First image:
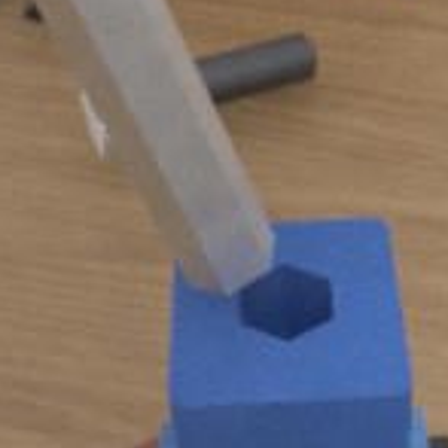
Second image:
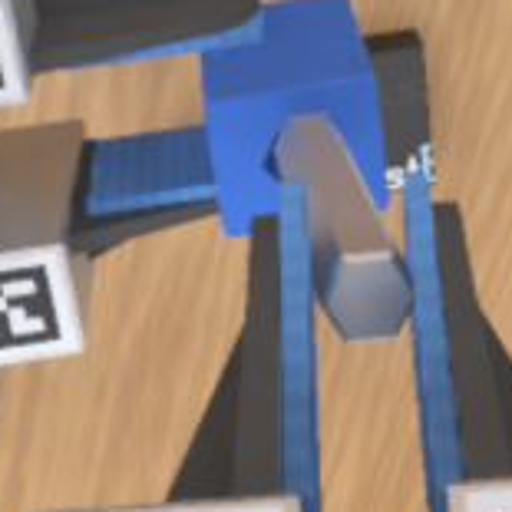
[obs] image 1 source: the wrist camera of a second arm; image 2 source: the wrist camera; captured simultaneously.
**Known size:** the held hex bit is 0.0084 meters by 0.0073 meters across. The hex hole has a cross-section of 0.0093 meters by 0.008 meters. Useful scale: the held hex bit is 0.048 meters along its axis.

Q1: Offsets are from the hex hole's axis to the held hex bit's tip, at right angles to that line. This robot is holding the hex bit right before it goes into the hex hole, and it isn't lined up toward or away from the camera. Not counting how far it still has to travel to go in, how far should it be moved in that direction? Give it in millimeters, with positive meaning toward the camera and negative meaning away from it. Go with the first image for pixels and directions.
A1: +1 mm

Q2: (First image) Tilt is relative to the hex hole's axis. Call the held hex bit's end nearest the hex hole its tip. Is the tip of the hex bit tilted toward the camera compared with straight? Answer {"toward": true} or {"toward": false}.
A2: {"toward": true}

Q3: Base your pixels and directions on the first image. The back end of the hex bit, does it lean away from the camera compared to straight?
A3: Yes

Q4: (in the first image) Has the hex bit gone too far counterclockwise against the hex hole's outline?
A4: No

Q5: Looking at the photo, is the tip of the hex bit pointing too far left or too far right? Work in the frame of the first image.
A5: It's pointing too far right.

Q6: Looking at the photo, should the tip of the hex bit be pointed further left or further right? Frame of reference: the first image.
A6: It should be pointed further left.
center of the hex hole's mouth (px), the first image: [285, 301]
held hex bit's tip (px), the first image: [234, 264]
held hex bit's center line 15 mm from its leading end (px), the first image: [166, 130]
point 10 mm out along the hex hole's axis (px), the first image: [281, 215]
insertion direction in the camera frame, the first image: [0.04, 0.78, 0.62]
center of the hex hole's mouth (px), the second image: [299, 159]
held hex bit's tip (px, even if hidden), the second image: [308, 143]
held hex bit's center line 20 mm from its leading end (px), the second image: [328, 194]
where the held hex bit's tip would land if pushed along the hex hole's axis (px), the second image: [305, 128]
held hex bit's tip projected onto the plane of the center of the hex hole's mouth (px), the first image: [236, 293]

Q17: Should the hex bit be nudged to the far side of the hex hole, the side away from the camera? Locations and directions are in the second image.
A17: Yes

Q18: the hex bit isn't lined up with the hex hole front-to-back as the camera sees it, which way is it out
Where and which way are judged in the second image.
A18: forward, toward the camera
